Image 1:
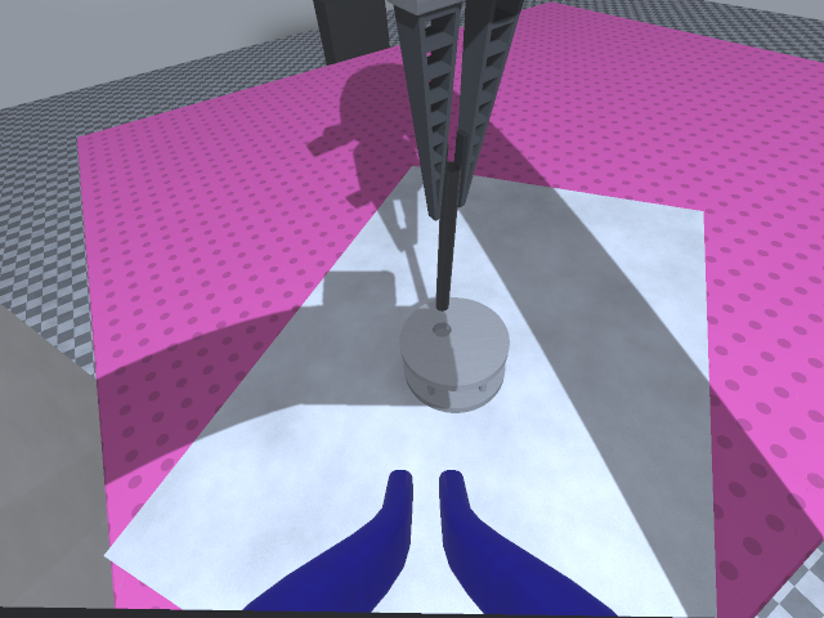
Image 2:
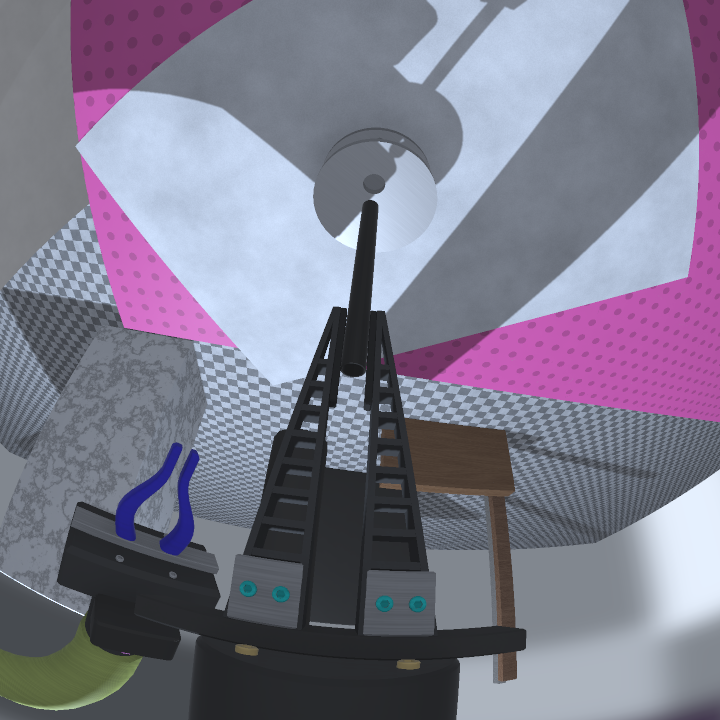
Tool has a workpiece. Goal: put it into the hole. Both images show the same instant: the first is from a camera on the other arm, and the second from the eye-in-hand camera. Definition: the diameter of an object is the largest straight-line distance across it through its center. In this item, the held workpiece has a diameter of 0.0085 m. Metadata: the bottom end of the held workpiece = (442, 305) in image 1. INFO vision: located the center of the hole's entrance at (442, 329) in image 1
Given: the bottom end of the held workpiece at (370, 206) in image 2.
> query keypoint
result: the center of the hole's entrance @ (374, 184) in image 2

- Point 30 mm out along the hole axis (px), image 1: (441, 300)
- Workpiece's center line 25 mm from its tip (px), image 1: (443, 280)
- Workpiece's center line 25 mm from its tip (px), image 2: (367, 233)
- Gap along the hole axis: 27.7 mm
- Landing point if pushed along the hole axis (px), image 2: (372, 187)
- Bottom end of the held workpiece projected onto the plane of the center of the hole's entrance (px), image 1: (443, 332)
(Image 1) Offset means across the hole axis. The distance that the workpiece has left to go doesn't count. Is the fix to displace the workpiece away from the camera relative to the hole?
Yes
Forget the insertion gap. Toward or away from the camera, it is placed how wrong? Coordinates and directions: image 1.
Too much toward the camera
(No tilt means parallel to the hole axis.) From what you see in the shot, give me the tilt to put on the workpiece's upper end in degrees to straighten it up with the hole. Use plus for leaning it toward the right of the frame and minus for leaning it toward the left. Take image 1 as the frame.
-3°
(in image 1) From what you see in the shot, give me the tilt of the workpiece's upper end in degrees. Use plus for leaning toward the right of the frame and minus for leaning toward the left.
3°
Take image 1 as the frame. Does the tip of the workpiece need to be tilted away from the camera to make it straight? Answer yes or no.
no
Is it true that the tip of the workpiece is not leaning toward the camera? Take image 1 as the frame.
Yes
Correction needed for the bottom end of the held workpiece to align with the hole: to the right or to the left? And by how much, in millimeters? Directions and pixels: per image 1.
0.7 mm left
